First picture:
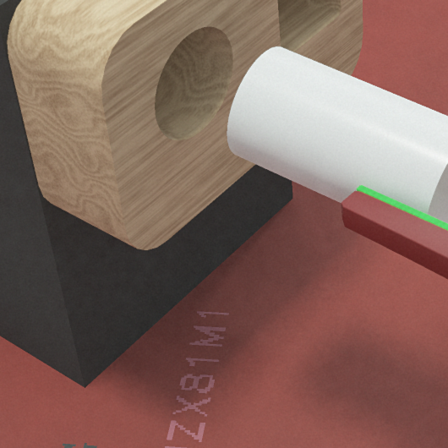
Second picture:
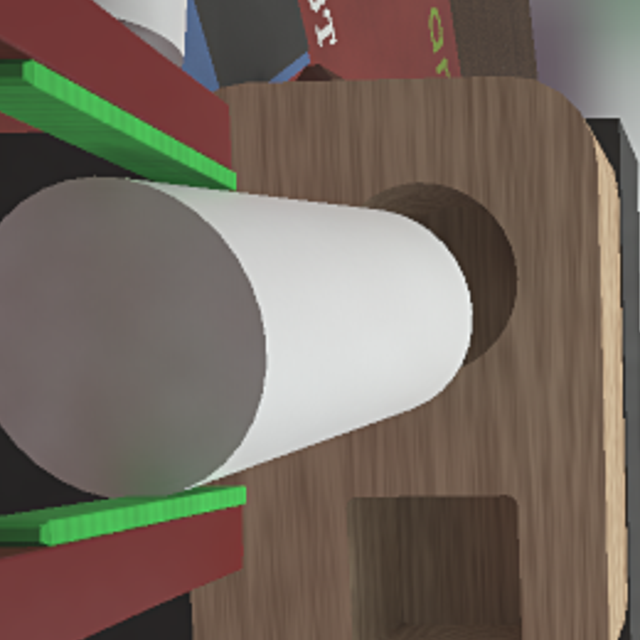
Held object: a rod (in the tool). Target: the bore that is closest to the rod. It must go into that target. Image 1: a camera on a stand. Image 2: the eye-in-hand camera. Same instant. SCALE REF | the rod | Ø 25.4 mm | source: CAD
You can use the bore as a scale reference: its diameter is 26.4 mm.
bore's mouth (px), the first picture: [195, 84]
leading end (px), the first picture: [259, 101]
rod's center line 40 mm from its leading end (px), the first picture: [421, 172]
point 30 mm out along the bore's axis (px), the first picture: [304, 132]
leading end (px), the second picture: [373, 313]
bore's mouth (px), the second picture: [422, 279]
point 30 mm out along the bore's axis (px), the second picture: [341, 258]
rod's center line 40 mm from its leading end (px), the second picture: [174, 336]
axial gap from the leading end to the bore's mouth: 14 mm
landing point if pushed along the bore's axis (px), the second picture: [408, 317]
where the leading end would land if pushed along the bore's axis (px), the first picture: [211, 80]
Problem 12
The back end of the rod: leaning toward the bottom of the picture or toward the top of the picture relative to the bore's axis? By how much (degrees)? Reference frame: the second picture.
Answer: down, 6°
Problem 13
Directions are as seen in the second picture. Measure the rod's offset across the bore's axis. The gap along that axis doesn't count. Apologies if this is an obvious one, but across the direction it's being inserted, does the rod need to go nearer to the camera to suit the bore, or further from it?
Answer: nearer
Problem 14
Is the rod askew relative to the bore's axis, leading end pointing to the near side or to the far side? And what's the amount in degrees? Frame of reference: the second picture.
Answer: near side, 4°
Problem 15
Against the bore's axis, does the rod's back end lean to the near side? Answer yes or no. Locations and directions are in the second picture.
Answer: no
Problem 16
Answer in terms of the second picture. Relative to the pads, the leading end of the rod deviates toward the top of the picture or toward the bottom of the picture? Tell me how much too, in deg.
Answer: up, 8°
